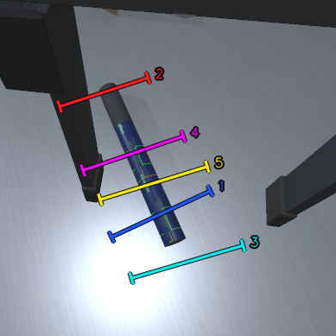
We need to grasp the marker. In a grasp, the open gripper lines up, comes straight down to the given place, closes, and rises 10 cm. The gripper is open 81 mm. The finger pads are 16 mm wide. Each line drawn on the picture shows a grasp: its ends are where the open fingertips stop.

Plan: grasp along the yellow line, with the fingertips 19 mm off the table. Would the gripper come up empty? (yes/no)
yes
